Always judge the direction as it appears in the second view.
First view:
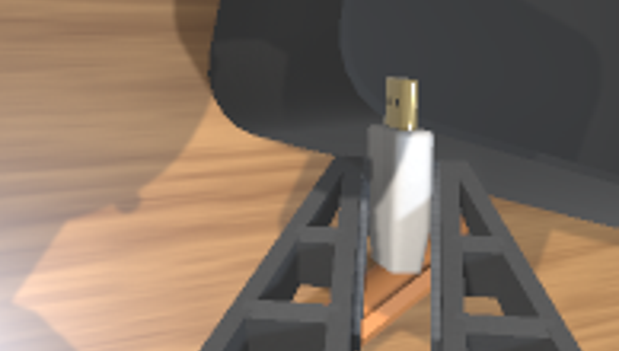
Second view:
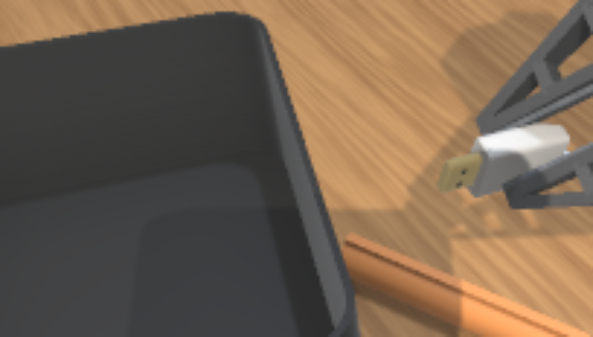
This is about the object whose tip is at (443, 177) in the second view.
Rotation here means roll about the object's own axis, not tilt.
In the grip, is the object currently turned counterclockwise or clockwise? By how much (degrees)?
counterclockwise, 20°

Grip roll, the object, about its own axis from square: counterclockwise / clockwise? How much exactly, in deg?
counterclockwise, 20°
